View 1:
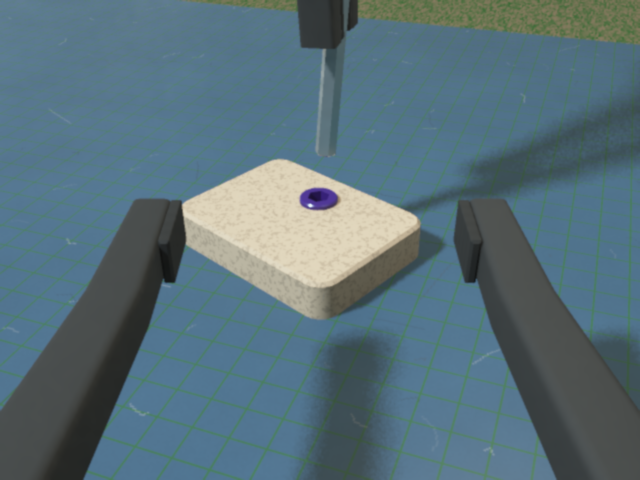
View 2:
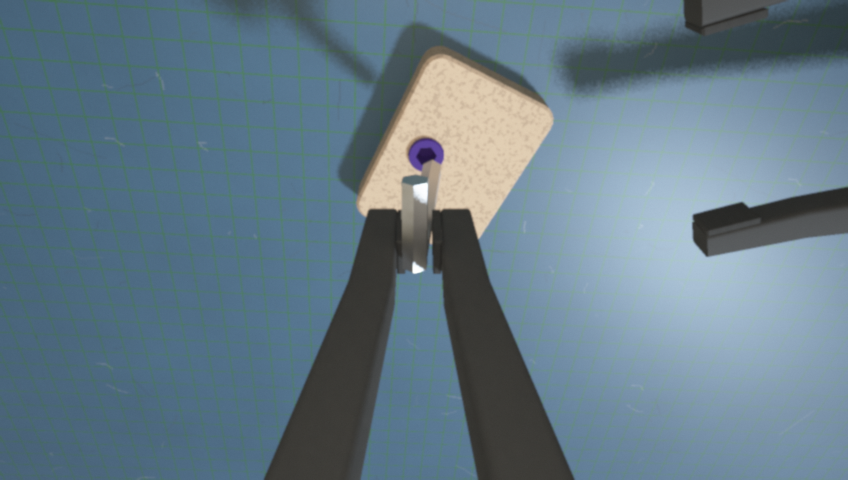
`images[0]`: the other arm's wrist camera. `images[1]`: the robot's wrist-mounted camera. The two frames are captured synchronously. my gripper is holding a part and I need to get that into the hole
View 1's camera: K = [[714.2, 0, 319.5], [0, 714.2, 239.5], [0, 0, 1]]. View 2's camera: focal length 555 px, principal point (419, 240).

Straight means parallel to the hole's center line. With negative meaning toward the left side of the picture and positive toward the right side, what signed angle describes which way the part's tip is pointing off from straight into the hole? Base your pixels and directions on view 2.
+6.0°

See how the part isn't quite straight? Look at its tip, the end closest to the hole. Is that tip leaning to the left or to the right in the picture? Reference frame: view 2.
Right

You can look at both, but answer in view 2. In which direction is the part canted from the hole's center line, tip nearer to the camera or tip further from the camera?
further

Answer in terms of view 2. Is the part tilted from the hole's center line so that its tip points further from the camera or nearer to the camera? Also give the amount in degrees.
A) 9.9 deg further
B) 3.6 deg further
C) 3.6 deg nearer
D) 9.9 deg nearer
B

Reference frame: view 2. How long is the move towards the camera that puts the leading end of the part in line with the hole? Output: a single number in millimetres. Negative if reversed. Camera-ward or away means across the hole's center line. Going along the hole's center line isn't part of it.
-2.6
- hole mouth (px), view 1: (318, 196)
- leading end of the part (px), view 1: (325, 153)
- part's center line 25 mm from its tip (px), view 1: (332, 69)
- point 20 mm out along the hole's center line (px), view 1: (317, 137)
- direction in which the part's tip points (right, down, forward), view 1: [-0.07, 0.88, 0.47]
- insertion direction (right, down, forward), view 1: [0.01, 0.83, 0.55]
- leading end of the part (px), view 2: (432, 168)
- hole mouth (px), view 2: (426, 156)
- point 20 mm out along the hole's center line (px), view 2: (427, 183)
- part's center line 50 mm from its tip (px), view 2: (415, 250)
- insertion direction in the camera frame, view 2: [-0.01, -0.53, 0.85]
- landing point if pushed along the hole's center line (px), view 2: (430, 148)
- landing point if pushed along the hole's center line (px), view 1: (325, 199)

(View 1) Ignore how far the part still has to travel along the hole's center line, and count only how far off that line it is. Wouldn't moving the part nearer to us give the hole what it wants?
No

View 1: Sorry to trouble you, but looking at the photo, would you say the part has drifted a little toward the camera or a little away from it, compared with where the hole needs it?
toward
